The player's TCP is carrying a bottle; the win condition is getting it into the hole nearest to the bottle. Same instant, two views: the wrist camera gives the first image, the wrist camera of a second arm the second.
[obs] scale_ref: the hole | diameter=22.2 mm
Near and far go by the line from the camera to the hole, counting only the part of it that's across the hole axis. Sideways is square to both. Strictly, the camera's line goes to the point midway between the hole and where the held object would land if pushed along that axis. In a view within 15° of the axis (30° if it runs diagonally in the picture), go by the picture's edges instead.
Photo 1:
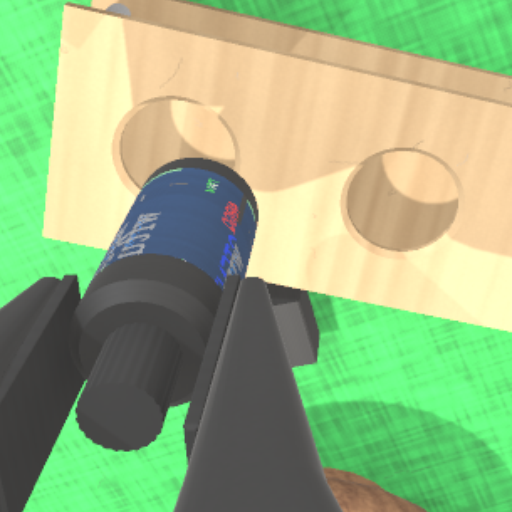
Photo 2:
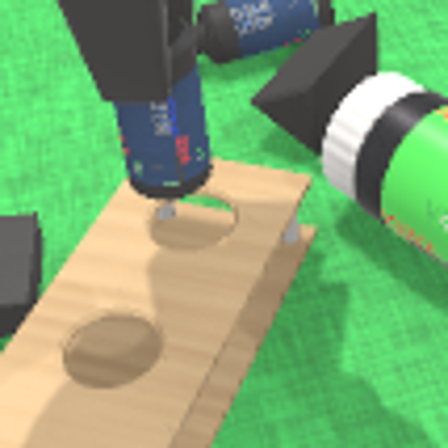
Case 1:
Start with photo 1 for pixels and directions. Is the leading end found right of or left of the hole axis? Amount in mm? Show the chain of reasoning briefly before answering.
Leading end at (200, 207), hole at (176, 156)
Gap along the axis ≈ 20.2 mm
Pushed straight in, it lands at (219, 160)
Its miss has a component of 40.6 px right
Scale that way ≈ 5.32 px/mm
Offset = 40.6 / 5.32 = 7.6 mm
Final answer: Right, 7.6 mm

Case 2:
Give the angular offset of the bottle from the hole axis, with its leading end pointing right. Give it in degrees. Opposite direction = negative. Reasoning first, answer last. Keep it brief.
Leading end at (200, 207)
50 mm back along its center line: (128, 393)
If it were straight, that would be at (125, 393)
The difference has a component of 2.8 px right
At about 8.43 px/mm, that's 2.8 / 8.43 = 0.3 mm
Its back end leans asin(0.3 / 50) = 0° that way
Final answer: 0
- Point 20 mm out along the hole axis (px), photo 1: (152, 202)
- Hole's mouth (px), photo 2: (190, 217)
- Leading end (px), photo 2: (171, 178)
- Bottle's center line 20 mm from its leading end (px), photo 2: (160, 112)
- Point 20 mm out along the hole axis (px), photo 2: (181, 156)
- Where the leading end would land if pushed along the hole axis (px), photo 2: (182, 240)

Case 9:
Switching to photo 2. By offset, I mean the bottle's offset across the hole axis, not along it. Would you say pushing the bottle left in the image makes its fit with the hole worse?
Yes
